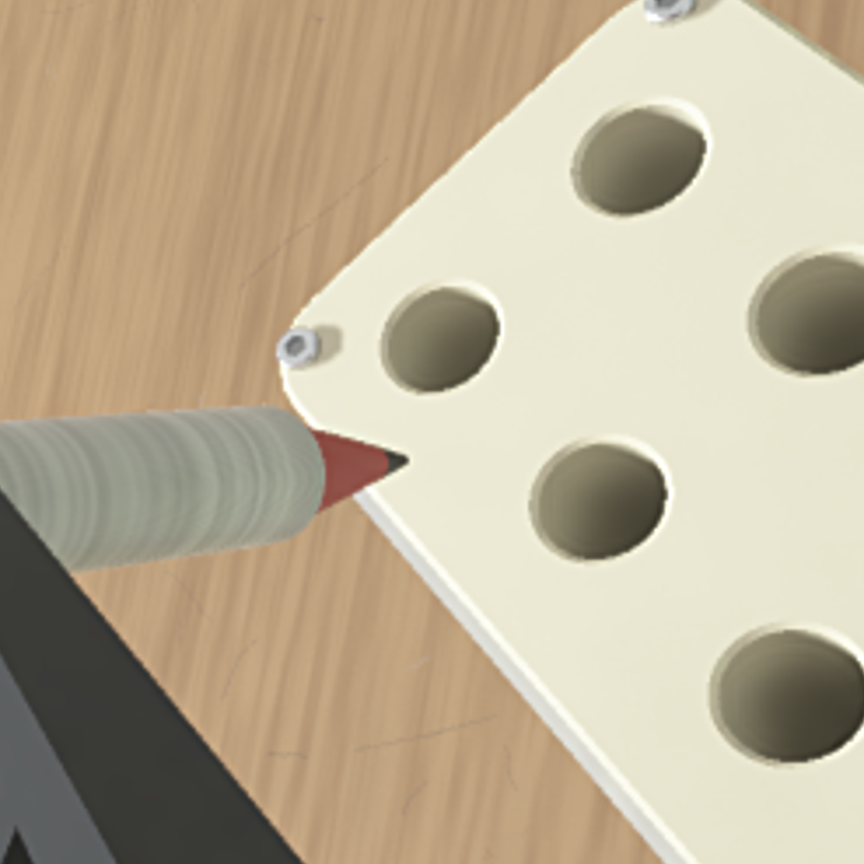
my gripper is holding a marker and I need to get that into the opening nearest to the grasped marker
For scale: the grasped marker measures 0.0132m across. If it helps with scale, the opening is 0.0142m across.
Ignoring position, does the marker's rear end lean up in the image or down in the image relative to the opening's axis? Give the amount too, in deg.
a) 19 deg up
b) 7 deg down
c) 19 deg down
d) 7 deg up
c

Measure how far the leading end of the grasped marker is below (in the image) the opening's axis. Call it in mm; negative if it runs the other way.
5.0

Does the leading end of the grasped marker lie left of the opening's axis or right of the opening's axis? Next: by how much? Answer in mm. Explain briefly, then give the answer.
Bottom at [403, 460], opening at [598, 498]
Gap along the axis ≈ 36.2 mm
Pushed straight in, it lands at [537, 556]
Its miss has a component of 71.9 px left
Scale that way ≈ 9.17 px/mm
Offset = 71.9 / 9.17 = 7.8 mm
So: Left, 7.8 mm

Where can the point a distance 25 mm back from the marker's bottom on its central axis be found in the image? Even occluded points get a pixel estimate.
[264, 474]

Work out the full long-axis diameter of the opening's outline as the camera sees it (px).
133 px

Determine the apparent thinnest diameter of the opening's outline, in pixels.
114 px

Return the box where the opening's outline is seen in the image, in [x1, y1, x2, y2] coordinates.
[535, 440, 665, 557]

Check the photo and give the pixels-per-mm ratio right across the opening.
9.4

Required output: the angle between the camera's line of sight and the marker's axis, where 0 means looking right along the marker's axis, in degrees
29 deg

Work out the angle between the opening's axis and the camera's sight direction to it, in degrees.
26 deg

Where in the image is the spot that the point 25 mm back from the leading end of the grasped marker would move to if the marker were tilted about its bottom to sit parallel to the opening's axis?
[287, 377]

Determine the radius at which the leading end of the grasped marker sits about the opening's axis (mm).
9.3 mm
